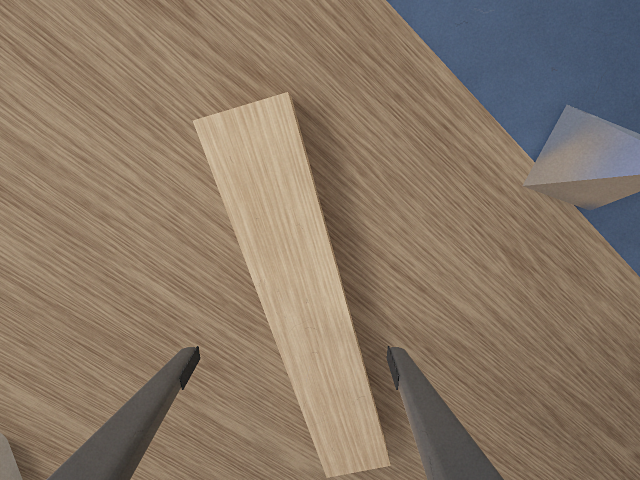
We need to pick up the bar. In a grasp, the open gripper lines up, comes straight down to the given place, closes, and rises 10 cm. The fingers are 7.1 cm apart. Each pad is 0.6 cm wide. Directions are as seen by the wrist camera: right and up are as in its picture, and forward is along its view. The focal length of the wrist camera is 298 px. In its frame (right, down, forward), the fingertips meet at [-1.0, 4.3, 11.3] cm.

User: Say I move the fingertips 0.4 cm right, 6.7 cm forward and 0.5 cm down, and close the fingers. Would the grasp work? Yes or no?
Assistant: Yes
